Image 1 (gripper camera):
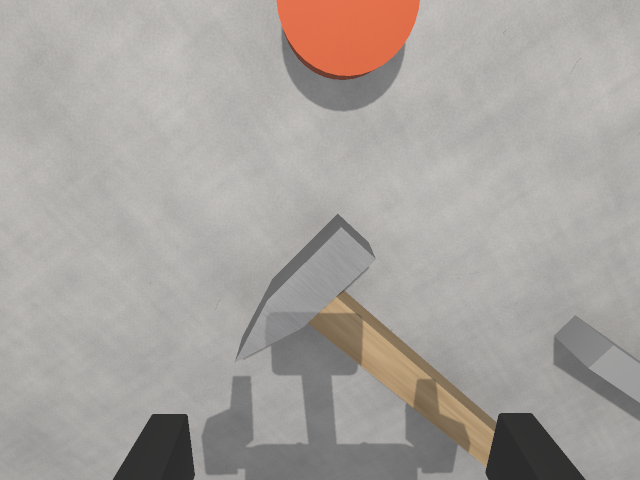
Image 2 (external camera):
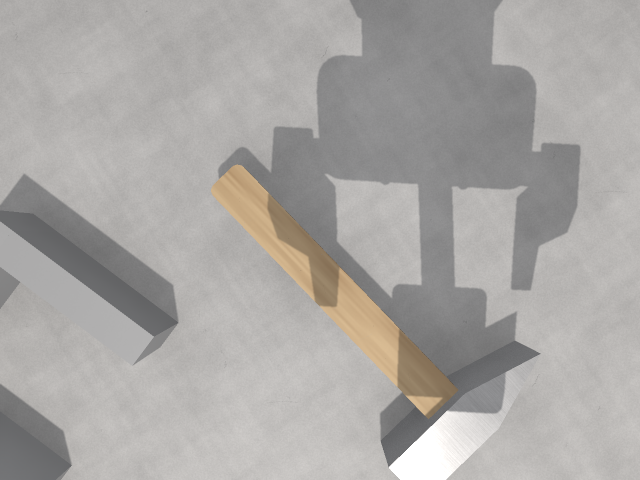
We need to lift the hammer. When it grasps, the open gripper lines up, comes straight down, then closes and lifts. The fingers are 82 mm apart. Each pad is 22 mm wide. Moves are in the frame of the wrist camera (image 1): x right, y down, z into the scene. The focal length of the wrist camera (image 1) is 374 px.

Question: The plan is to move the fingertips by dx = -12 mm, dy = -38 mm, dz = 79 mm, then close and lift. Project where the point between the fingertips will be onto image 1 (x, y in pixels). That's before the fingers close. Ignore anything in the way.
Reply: (307, 277)

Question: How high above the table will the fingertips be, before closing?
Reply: 9 mm

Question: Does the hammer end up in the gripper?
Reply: Yes.
